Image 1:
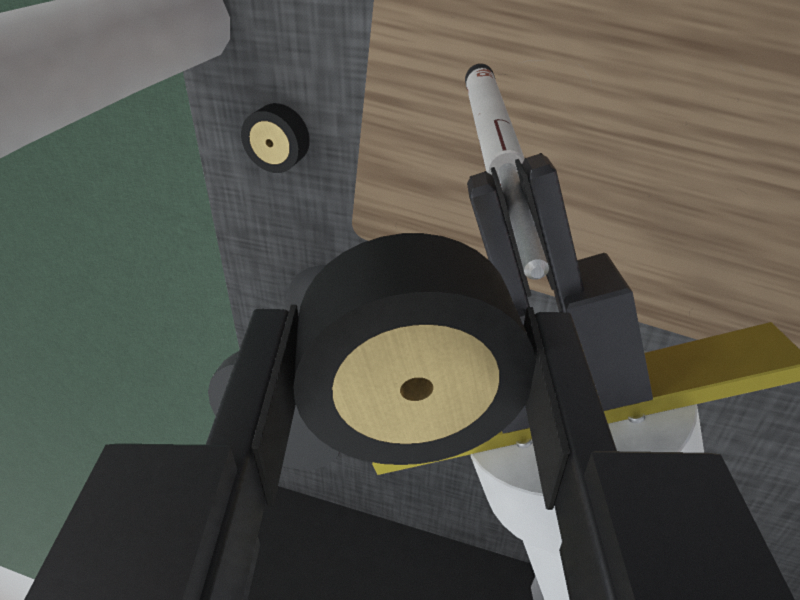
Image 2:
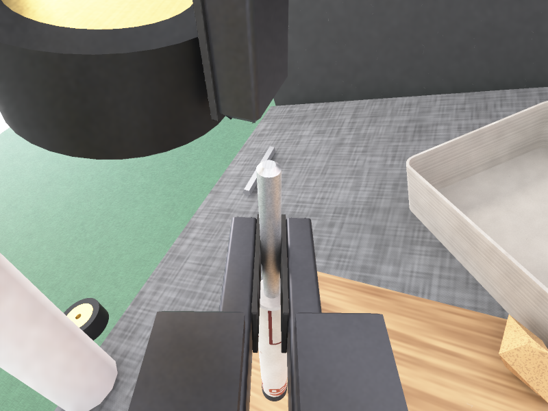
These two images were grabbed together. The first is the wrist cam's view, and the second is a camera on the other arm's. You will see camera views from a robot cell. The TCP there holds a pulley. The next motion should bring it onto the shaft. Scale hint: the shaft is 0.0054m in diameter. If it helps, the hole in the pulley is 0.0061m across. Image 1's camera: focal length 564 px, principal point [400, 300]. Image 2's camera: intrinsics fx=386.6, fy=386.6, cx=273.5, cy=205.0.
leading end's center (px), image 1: [405, 322]
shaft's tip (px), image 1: [537, 272]
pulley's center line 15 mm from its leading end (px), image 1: [414, 374]
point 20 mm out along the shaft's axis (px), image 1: [555, 331]
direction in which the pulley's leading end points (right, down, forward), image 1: [-0.10, -0.60, 0.79]
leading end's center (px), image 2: [125, 87]
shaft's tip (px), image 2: [268, 164]
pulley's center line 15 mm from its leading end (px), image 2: [109, 9]
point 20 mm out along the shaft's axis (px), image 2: [266, 78]
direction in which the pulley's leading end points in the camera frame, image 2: [-0.11, 0.65, 0.76]
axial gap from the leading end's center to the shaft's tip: 14 mm
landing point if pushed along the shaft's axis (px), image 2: [144, 144]
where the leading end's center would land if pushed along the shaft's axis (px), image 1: [406, 282]
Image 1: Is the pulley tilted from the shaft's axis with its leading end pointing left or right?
left
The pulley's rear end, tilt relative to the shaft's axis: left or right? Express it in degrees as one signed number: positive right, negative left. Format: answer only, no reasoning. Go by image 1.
7
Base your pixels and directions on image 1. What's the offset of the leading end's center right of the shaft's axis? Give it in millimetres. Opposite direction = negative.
-29
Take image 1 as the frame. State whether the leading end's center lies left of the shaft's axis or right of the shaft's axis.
left
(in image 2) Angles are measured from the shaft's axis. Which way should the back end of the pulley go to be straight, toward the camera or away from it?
Away from the camera, by 4°.
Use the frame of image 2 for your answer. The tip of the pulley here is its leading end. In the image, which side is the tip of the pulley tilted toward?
Left
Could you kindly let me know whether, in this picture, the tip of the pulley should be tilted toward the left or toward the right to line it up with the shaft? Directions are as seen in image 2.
The tip should be tilted toward the right.
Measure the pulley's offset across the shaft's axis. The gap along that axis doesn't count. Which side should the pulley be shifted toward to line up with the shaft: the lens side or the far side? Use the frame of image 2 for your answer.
the lens side
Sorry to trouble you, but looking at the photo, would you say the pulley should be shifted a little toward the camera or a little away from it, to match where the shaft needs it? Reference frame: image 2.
toward
